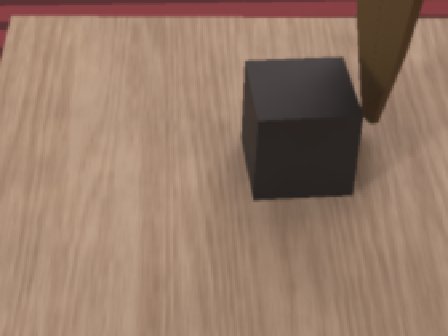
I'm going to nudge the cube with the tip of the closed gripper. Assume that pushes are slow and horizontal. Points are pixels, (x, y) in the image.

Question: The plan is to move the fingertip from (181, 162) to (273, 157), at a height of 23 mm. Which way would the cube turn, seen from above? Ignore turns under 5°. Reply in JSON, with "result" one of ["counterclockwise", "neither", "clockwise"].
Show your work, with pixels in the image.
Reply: In the image, it goes mostly right.
The center of mass is at (298, 127). Projected to the push's height, it's at (298, 132).
The push's line passes below the center of mass.
Pushing right, below the center of mass, turns it counterclockwise.
Answer: {"result": "counterclockwise"}
